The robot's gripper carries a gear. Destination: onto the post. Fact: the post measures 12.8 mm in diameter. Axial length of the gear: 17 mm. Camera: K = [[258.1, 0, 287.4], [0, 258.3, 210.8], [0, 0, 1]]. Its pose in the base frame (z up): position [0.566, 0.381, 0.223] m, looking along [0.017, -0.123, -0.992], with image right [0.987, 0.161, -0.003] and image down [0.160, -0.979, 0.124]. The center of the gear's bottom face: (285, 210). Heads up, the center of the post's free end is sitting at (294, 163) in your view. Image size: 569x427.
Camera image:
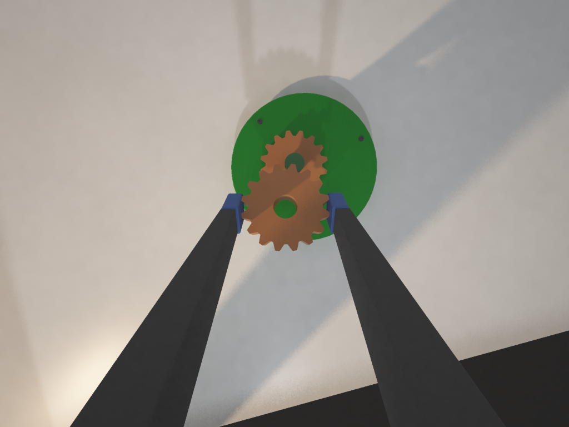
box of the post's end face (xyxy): [284, 152, 304, 173]
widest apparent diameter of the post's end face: 20 px
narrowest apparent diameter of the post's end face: 20 px
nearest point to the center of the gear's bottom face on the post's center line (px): (295, 161)
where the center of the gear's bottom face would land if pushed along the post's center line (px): (285, 208)
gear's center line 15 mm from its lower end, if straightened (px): (285, 213)
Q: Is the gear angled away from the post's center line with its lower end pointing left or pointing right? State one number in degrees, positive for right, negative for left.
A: -1
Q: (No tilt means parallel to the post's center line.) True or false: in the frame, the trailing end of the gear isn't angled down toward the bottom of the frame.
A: True
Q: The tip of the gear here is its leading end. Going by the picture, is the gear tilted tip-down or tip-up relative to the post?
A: tip-down
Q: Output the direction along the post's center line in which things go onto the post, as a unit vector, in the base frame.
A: [0.00, 0.00, -1.00]
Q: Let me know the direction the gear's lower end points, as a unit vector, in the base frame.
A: [0.03, -0.25, -0.97]
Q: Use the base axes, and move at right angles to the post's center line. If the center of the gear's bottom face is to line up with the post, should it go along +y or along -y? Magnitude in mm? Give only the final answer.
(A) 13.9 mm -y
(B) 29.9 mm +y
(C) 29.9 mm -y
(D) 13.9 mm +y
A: B
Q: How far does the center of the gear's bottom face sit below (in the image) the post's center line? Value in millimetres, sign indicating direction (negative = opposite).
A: 29.3
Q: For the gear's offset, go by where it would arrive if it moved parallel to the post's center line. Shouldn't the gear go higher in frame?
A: Yes
